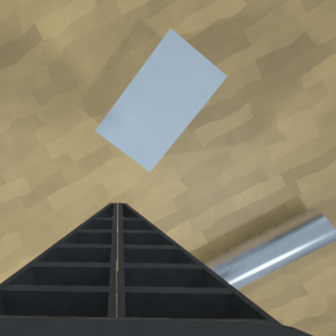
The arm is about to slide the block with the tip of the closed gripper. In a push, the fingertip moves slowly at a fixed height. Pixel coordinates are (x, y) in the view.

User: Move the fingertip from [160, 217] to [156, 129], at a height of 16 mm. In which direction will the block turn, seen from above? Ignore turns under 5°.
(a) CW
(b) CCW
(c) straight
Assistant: a
